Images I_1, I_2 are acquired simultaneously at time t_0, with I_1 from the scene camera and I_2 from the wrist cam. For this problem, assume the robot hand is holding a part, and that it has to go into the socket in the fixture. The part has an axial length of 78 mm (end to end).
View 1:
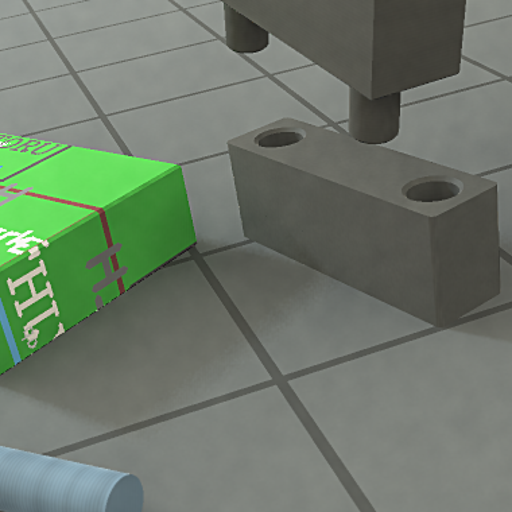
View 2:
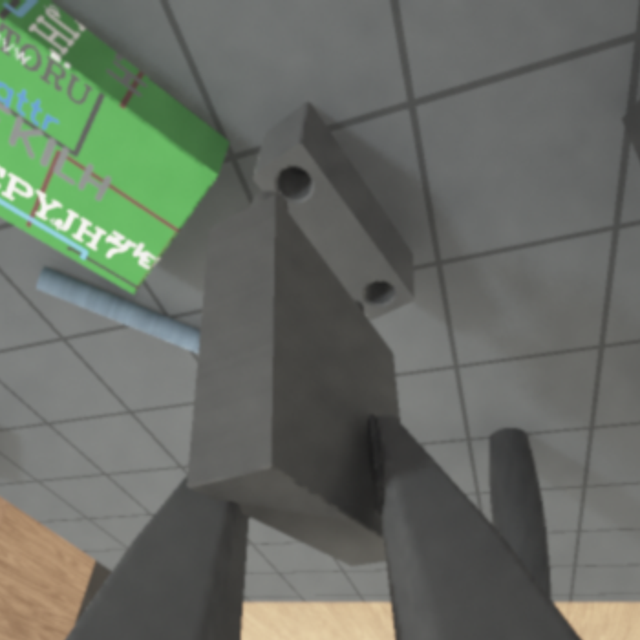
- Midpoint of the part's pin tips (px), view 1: (305,86)
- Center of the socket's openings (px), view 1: (350,160)
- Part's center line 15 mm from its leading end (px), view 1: (304,10)
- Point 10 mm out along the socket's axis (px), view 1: (344,112)
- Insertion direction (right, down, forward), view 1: [0.13, 0.84, 0.52]
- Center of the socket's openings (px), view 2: (340,243)
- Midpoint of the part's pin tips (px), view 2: (313,261)
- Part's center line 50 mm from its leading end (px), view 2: (317,418)
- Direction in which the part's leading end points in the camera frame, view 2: [0.00, -0.89, 0.45]
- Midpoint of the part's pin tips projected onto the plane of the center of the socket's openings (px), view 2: (318,229)
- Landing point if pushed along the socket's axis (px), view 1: (315,156)
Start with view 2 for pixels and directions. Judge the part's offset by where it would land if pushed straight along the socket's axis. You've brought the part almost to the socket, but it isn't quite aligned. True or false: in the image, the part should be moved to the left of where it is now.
False
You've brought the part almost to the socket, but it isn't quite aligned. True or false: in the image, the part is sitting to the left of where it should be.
True
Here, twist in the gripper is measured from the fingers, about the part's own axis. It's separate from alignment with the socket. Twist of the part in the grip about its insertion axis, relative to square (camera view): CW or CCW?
CCW
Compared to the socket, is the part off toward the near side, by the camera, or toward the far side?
Toward the near side, 4.0 mm.
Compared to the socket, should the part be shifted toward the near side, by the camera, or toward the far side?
Toward the far side, 4.0 mm.
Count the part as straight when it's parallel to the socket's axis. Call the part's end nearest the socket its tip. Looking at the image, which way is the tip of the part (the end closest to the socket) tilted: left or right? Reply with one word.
left
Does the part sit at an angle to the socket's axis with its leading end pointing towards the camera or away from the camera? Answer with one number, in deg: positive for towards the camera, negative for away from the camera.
7
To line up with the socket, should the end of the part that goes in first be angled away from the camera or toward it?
away
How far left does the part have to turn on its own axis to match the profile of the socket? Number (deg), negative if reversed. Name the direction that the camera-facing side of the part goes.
7
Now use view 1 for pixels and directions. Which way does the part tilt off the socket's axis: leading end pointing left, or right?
Left
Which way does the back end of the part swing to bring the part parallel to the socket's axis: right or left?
Left
